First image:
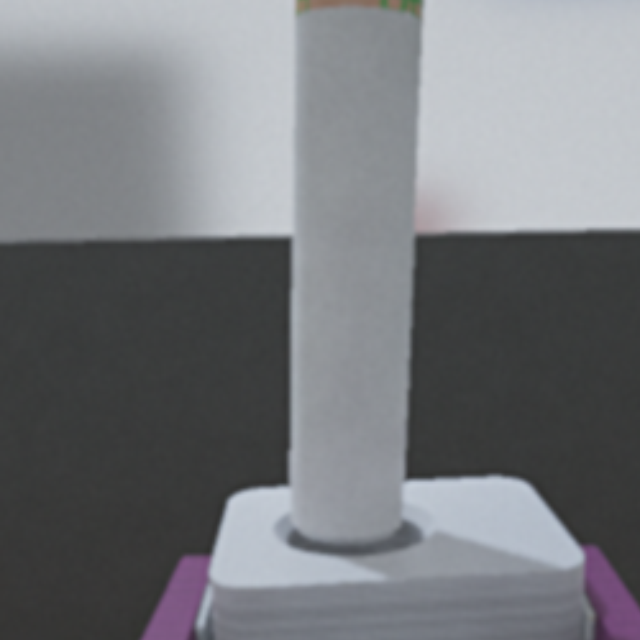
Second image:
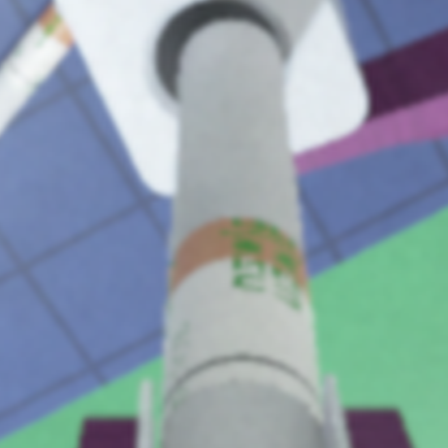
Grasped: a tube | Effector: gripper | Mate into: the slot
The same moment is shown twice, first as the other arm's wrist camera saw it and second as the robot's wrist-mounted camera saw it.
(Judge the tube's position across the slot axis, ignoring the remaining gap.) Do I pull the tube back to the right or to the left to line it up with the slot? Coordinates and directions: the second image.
left

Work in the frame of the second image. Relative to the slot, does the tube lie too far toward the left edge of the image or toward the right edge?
It lies too far toward the right edge.

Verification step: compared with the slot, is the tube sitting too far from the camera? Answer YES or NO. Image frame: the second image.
YES

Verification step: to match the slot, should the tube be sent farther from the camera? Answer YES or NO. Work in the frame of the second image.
NO

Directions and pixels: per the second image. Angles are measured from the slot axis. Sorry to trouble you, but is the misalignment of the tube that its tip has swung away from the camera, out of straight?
Yes

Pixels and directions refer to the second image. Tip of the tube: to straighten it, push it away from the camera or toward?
Toward

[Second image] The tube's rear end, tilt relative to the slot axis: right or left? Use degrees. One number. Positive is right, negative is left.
-1.3
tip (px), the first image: (346, 525)
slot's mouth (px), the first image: (354, 524)
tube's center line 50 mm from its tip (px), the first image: (357, 79)
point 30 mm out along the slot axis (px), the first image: (345, 275)
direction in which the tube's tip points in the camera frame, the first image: [-0.03, 0.97, 0.25]
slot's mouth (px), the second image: (217, 62)
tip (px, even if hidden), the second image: (231, 67)
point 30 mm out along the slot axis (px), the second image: (225, 173)
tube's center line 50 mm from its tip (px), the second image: (236, 251)
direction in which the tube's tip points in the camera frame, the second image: [0.03, -0.49, 0.87]
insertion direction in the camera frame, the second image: [0.00, -0.53, 0.85]
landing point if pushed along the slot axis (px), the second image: (230, 65)
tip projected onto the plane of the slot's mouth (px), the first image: (346, 529)
